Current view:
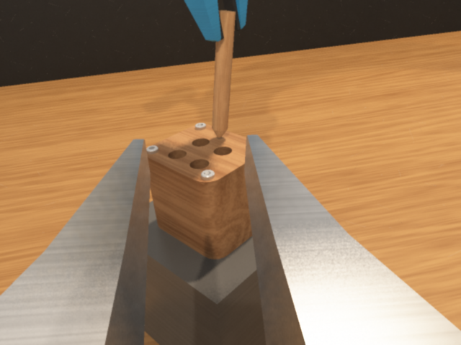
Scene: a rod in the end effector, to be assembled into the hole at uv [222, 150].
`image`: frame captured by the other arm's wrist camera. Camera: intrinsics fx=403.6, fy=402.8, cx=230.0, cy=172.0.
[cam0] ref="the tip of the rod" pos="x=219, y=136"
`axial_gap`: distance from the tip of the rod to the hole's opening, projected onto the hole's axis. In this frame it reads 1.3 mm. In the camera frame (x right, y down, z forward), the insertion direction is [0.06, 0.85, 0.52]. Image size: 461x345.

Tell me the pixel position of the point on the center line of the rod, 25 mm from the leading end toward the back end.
x=222, y=89

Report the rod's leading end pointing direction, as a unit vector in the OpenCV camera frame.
[-0.07, 0.88, 0.46]

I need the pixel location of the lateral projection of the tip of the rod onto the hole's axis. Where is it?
x=222, y=148

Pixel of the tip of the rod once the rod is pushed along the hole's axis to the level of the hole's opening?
x=219, y=139

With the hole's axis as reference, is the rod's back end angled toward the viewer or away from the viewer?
away

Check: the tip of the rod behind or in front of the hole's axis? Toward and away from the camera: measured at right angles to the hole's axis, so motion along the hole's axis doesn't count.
behind
